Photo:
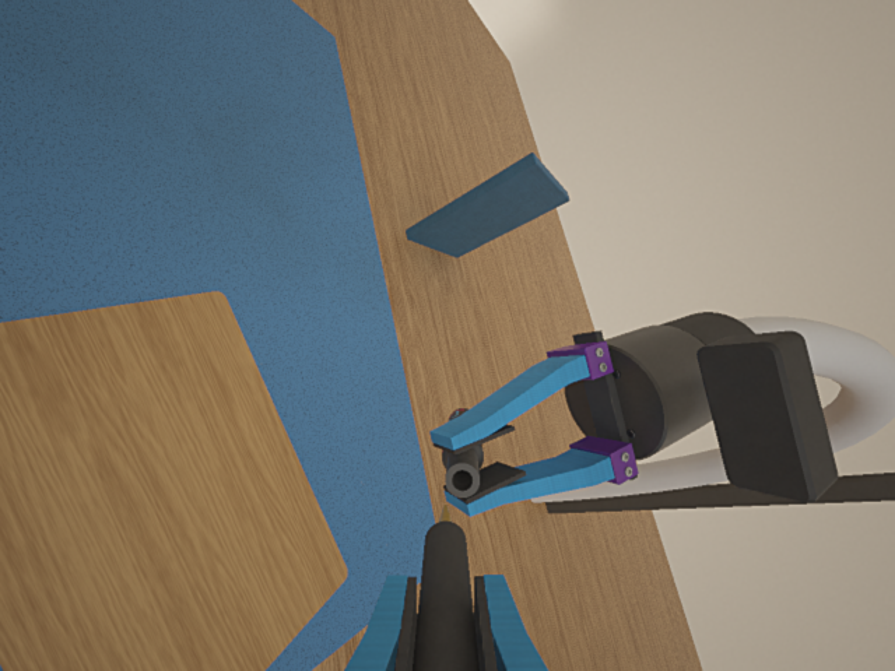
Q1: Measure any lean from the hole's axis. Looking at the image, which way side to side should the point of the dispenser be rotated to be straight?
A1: Right
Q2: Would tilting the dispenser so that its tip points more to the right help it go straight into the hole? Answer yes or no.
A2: yes
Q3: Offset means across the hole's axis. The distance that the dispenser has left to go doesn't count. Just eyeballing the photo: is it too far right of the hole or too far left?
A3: It's too far left.
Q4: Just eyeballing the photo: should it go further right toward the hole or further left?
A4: It should go further right.
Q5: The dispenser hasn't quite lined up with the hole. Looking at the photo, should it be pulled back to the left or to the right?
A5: It should be pulled back to the right.
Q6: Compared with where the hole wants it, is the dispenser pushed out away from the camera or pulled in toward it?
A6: Pushed out
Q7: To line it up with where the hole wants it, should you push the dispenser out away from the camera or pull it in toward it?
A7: Pull in
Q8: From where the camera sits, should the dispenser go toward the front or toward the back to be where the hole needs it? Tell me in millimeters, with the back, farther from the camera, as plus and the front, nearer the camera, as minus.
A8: -12 mm
